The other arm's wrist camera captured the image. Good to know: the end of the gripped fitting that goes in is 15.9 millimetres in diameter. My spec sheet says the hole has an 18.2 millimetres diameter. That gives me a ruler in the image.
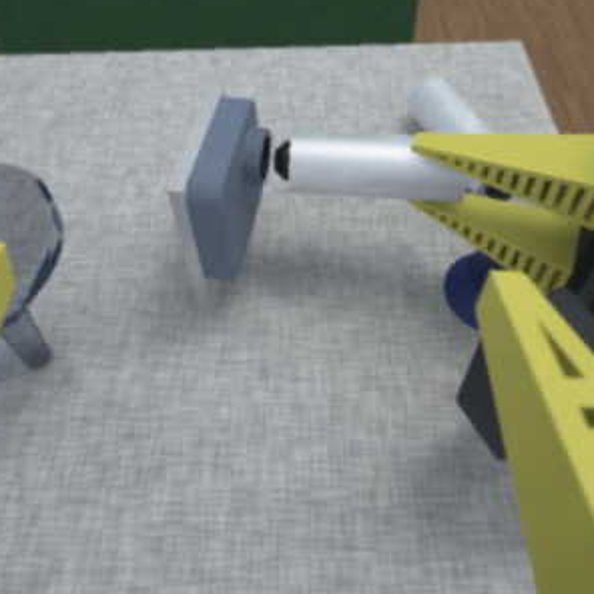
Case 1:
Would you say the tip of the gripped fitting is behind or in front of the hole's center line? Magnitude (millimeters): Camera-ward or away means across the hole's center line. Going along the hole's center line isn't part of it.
Unclear from this view: somewhere between 2 mm in front and 16 mm behind. I'd look again from closer, or from another side.

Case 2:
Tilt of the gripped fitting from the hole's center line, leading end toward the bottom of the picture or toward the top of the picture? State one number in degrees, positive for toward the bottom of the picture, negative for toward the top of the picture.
4

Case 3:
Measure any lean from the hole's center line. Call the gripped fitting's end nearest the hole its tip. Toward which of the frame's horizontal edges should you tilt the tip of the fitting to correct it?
Toward the top edge

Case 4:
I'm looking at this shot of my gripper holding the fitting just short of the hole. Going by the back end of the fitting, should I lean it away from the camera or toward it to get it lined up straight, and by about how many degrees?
Toward the camera, 5°

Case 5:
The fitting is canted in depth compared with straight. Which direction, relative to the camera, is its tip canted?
Toward the camera
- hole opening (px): [265, 157]
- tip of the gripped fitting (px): [274, 159]
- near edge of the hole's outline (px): [260, 157]
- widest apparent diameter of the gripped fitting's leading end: 21 px
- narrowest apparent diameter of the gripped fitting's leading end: 2 px
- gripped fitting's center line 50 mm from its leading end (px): [400, 166]
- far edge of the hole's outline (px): [269, 158]
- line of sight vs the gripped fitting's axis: 85°
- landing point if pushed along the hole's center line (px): [266, 158]
